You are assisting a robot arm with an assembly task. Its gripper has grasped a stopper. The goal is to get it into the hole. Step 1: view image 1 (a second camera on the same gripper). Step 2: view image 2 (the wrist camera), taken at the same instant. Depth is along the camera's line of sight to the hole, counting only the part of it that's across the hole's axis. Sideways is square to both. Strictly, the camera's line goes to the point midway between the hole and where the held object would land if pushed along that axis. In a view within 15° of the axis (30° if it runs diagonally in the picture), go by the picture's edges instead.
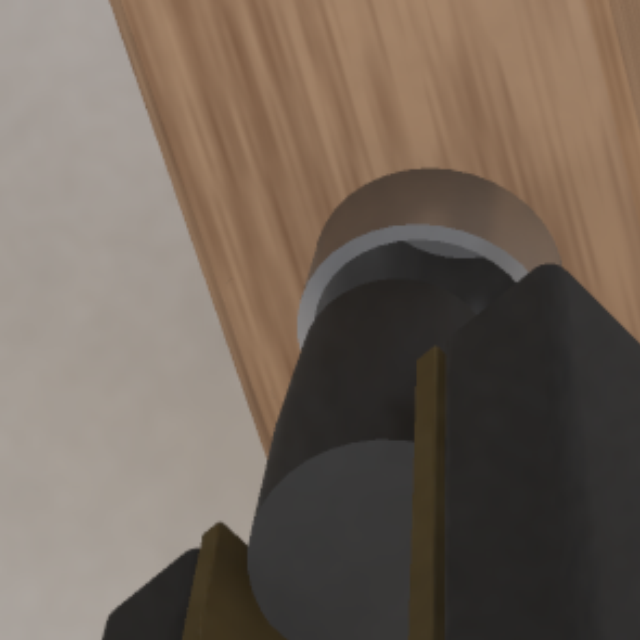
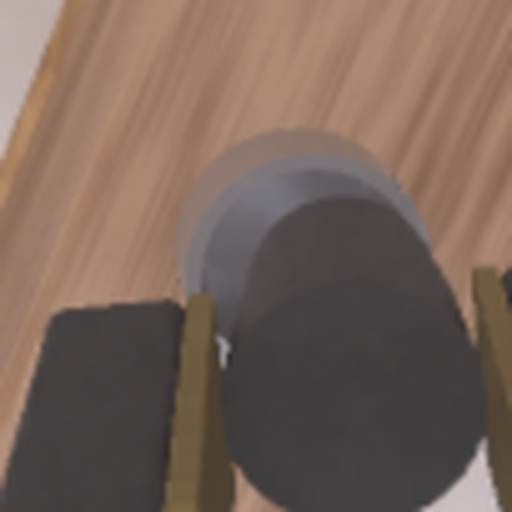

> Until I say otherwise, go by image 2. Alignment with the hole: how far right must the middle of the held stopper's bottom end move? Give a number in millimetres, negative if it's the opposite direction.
-1.7
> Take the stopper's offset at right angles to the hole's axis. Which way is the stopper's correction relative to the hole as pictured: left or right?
Left
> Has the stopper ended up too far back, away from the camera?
Yes
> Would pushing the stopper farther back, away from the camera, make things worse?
Yes
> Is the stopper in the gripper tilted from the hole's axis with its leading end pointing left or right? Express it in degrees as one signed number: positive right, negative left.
7.6
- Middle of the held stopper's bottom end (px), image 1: (398, 366)
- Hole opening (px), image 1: (426, 337)
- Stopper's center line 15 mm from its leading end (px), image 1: (392, 480)
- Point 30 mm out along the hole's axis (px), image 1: (371, 620)
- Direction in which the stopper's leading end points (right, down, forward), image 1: [0.03, -0.33, 0.94]
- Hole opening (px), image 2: (310, 274)
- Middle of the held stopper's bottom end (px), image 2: (342, 285)
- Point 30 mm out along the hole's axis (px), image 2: (384, 415)
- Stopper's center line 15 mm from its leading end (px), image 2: (349, 356)
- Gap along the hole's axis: 2.3 mm
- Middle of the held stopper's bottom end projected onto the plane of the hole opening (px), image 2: (337, 276)
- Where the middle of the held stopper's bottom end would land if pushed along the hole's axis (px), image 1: (402, 348)
